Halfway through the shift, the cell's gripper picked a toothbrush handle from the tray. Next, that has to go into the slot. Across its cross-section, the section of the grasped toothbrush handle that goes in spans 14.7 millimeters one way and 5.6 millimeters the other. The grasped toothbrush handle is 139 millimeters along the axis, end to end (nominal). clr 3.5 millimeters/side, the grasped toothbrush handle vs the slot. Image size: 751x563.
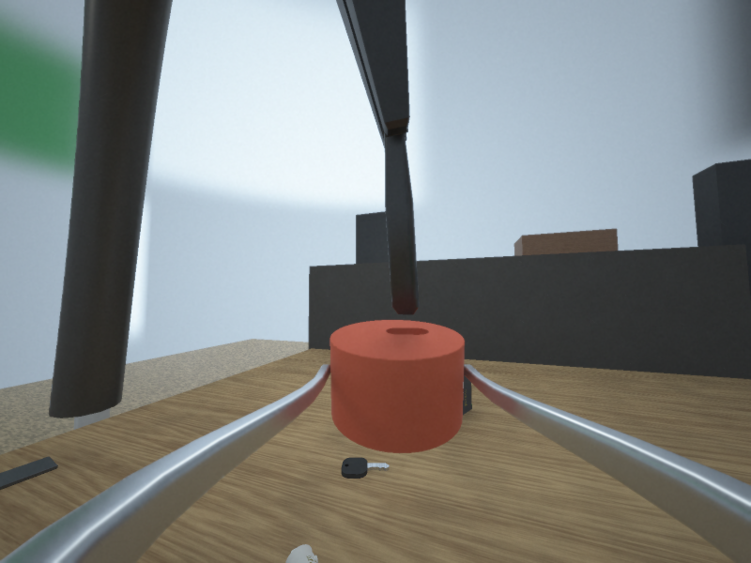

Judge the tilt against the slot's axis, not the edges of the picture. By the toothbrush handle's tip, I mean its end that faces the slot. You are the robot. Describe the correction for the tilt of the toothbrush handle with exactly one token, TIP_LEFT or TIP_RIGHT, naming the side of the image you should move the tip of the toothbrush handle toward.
TIP_LEFT

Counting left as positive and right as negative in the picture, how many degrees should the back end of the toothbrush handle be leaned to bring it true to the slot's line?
-4°

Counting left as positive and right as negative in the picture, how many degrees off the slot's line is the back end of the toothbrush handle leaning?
4°

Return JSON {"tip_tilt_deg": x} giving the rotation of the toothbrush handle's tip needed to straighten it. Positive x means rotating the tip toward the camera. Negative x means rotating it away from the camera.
{"tip_tilt_deg": 3}

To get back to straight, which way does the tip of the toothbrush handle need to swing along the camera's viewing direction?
Toward the camera

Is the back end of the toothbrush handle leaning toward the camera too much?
Yes

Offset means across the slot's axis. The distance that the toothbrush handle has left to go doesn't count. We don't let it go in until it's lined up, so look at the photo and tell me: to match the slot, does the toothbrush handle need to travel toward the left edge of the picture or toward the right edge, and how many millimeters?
Toward the right edge, 0.8 mm

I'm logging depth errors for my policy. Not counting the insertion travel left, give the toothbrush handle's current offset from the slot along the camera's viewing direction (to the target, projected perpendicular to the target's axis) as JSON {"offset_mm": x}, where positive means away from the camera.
{"offset_mm": 3.3}

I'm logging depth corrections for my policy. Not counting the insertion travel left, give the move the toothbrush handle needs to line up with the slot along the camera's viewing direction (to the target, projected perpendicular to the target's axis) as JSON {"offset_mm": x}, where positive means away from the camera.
{"offset_mm": -3.3}

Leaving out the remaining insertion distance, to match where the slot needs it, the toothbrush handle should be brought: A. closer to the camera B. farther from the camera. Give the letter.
A
